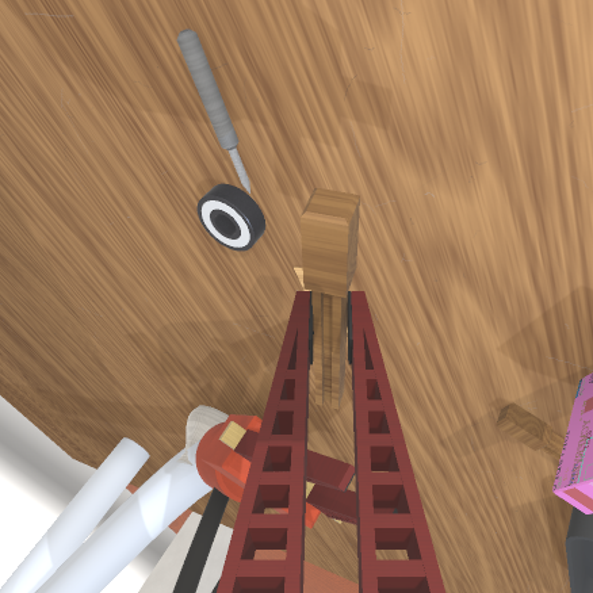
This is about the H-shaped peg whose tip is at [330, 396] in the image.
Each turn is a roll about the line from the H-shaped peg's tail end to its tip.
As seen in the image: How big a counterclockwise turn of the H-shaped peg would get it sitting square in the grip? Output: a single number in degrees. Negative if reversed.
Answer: 15.6

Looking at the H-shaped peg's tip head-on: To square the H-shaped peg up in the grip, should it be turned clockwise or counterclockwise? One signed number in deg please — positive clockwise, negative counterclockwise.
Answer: 15.6

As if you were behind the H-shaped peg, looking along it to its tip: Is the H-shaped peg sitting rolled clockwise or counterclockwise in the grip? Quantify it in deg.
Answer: 15.6° clockwise
